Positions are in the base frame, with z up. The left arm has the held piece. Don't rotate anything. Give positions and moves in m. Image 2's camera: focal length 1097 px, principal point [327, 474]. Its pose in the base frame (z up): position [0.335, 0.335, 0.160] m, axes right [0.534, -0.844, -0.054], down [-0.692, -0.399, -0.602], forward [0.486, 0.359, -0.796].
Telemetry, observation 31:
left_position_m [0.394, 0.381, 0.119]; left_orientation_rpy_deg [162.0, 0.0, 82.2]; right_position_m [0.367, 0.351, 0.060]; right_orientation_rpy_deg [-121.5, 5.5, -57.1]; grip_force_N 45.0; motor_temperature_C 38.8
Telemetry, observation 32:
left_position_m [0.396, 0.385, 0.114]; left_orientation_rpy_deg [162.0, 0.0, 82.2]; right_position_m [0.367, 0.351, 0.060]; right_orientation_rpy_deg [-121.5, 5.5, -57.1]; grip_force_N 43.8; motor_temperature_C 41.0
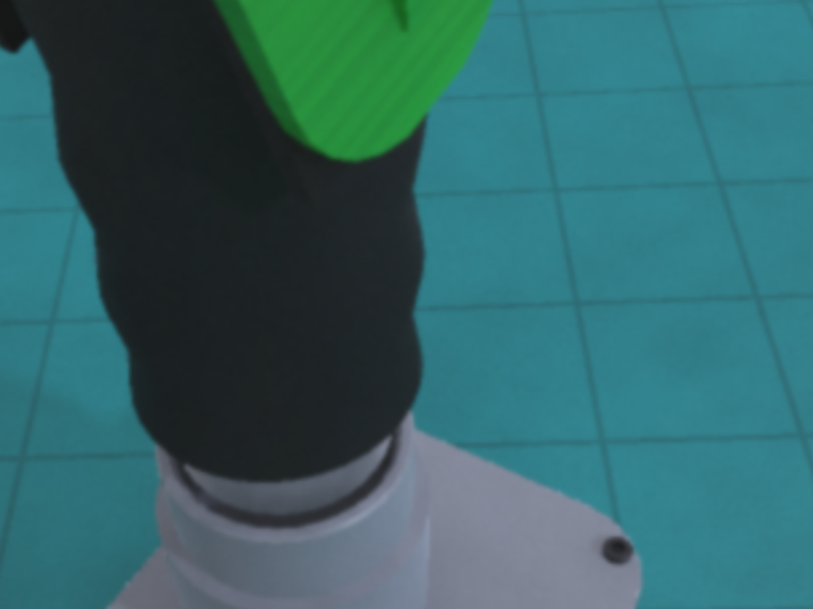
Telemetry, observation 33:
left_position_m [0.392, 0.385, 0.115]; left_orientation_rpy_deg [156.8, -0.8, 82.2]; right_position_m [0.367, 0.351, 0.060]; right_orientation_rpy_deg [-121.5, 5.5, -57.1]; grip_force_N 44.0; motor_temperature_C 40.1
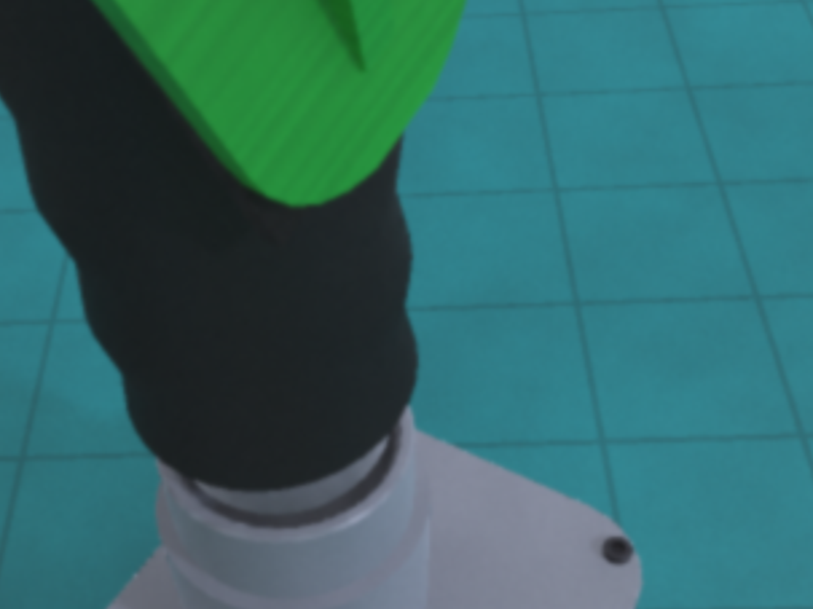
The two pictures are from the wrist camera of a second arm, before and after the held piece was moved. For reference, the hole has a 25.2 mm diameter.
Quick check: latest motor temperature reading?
40.1 C
